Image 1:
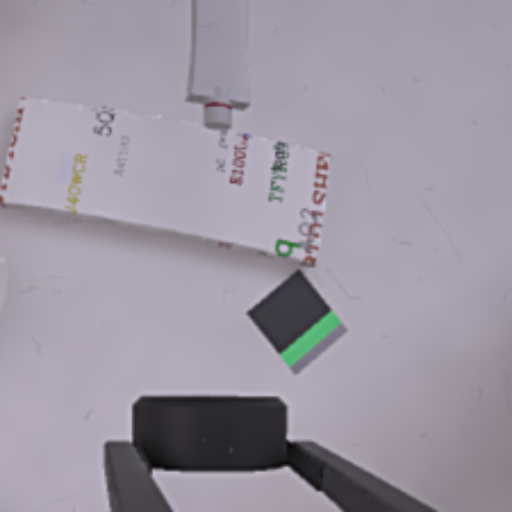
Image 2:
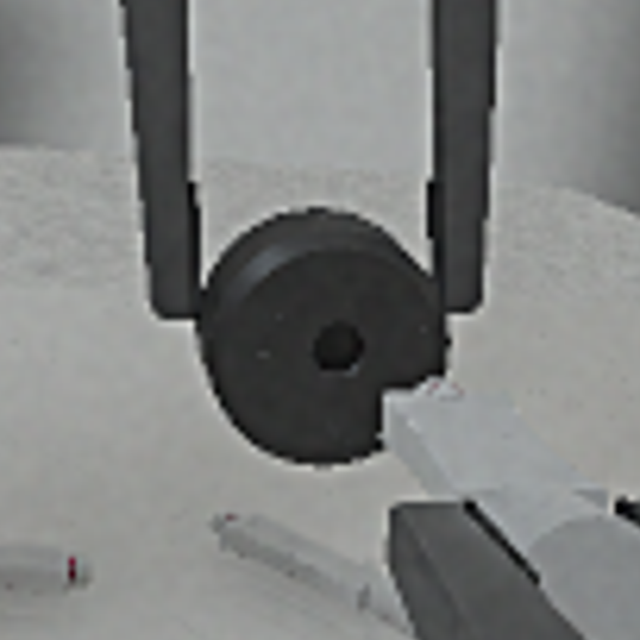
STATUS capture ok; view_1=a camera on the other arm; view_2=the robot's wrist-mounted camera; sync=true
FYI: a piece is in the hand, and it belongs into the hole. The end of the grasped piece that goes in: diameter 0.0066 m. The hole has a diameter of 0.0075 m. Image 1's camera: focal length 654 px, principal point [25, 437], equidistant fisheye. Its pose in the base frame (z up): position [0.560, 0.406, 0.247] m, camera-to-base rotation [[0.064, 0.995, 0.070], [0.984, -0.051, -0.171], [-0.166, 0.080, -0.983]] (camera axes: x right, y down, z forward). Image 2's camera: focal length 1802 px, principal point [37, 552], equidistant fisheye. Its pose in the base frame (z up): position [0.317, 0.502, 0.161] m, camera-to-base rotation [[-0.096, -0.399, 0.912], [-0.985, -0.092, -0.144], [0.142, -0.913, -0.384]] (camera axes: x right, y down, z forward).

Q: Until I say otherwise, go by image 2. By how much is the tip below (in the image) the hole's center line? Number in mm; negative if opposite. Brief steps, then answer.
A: Tip at [436, 406], hole at [339, 350]
Gap along the axis ≈ 61.5 mm
Pushed straight in, it lands at [331, 265]
Its miss has a component of 84.6 px toward the top of the picture
Scale that way ≈ 6.56 px/mm
Offset = 84.6 / 6.56 = 12.9 mm
So: -12.9

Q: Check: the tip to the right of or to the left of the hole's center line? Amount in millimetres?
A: Left, 1.9 mm

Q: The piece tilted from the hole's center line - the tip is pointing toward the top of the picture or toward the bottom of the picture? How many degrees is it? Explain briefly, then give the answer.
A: Tip at [436, 406]
50 mm back along its center line: [535, 528]
If it were straight, that would be at [571, 595]
The difference has a component of 65.1 px toward the top of the picture
At about 10.48 px/mm, that's 65.1 / 10.48 = 6.2 mm
Its tail end leans asin(6.2 / 50) = 7° that way, so its tip points toward the bottom of the picture
So: Down, 7 degrees
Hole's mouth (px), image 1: [206, 395]
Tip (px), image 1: [217, 126]
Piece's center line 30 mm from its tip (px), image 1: [218, 12]
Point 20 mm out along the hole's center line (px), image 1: [205, 311]
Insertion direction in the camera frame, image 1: [0.01, 1.00, 0.06]
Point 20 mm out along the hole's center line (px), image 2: [367, 394]
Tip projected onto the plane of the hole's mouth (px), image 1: [229, 396]

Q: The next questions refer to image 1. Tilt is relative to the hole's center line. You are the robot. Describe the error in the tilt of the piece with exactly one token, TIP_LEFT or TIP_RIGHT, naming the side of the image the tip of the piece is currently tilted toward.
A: TIP_LEFT

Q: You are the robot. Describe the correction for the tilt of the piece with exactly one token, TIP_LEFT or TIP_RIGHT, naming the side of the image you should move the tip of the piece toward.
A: TIP_RIGHT

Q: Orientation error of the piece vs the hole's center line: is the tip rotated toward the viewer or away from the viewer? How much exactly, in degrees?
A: Away, 6 degrees

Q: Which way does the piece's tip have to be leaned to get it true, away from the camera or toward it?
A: Toward
